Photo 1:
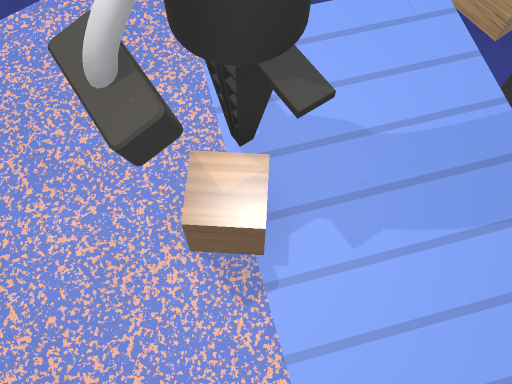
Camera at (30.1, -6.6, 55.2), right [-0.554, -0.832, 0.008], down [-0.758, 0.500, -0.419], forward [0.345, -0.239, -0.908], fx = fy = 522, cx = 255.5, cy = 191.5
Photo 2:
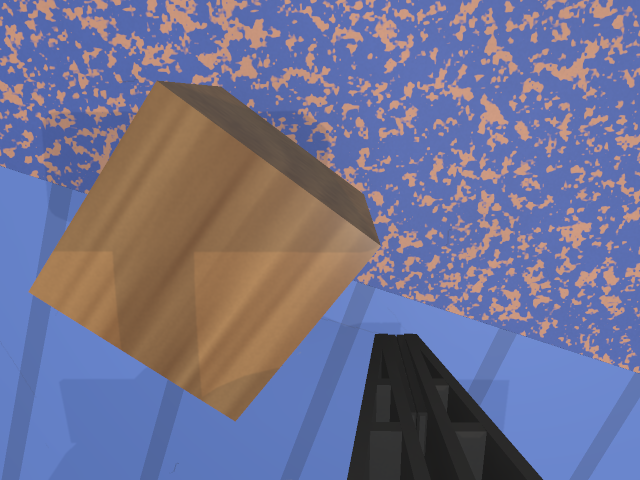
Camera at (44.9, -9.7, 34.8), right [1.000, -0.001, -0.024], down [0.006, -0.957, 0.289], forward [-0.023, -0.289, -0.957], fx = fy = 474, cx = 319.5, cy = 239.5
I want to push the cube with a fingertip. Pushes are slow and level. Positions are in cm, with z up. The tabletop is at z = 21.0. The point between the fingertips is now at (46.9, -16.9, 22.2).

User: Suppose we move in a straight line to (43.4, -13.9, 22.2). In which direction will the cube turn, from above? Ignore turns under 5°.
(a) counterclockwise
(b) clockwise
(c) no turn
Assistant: c

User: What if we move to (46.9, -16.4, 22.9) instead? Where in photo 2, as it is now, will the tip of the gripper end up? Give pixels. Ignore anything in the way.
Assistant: (399, 346)
